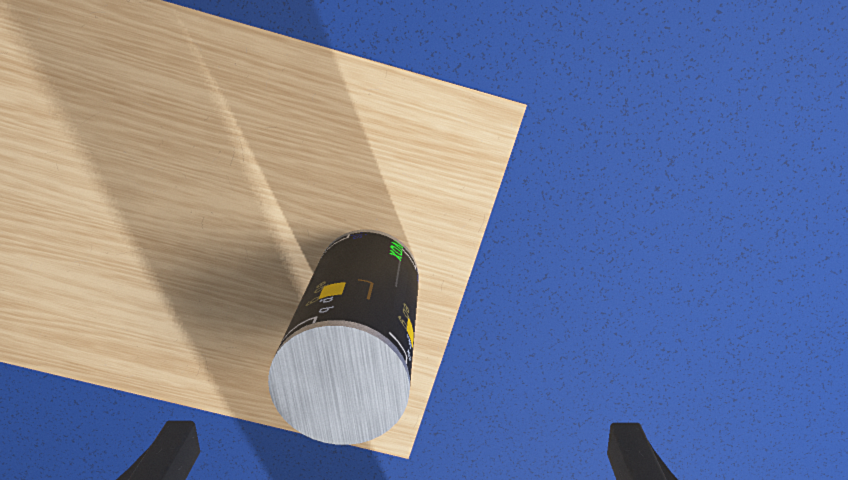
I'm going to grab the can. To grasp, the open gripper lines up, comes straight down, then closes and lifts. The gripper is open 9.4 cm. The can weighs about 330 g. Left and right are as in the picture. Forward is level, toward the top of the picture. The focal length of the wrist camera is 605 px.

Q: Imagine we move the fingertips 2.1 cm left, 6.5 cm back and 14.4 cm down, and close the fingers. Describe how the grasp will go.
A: A finger hits the can on the way in.

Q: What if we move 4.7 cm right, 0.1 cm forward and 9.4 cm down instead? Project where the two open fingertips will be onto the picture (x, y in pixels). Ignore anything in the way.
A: [416, 267] and [671, 266]

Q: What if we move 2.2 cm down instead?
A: [229, 380] and [586, 381]

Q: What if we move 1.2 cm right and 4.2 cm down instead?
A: [293, 341] and [614, 341]
